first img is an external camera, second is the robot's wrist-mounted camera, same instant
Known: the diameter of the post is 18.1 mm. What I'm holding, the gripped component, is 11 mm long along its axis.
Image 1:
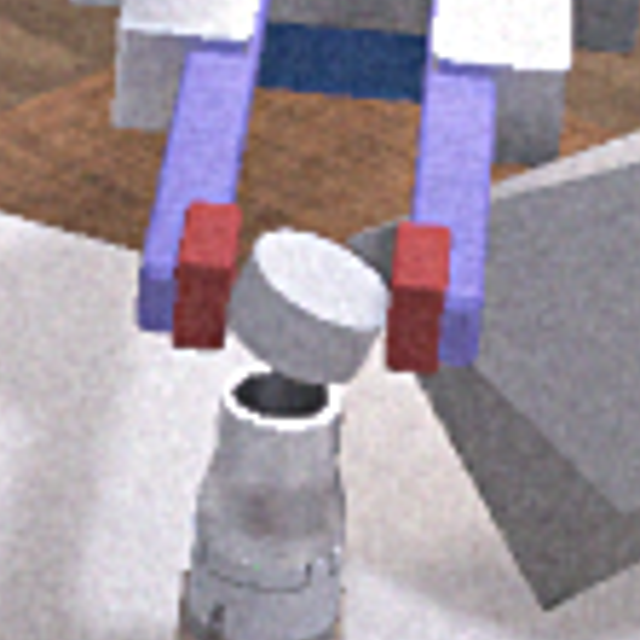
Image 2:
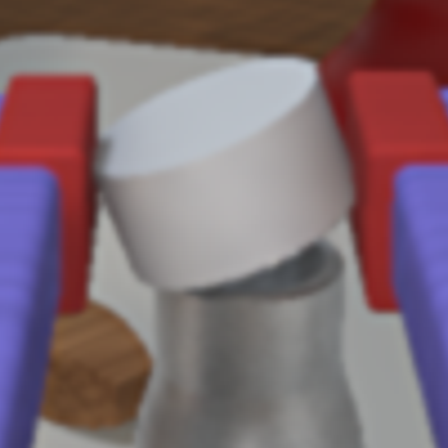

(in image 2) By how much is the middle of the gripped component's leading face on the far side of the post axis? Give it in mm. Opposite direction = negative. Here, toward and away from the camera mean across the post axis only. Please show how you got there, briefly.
Image 2: bottom at [246, 225], post at [248, 257]
Image 1: bottom at [291, 338], post at [281, 395]
Let g be the gap along the axis, d the offset away from image 2's camera, and s the offset to the right in image 2
s ≈ -0.2 mm
In image 2 it looks 2.8 mm out along the axis: 0.91 g + 0.41 d = 2.8
In image 1 it looks 8.5 mm out along the axis: 0.86 g - 0.51 d + 0.03 s = 8.5
Solving: g = 6.0 mm, d = -6.5 mm
So: -6.5
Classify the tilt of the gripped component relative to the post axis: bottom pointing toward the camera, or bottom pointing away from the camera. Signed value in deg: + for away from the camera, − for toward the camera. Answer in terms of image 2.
0
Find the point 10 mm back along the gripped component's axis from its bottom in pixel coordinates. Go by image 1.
[320, 285]
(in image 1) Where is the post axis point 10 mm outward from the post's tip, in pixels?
[287, 336]
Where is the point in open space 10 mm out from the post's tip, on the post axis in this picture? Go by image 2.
[248, 157]
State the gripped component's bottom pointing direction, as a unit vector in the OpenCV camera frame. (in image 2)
[0.37, 0.92, 0.14]
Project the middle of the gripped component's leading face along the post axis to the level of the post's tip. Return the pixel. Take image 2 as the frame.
[246, 287]
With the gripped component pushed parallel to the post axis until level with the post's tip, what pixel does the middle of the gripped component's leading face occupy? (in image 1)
[287, 373]
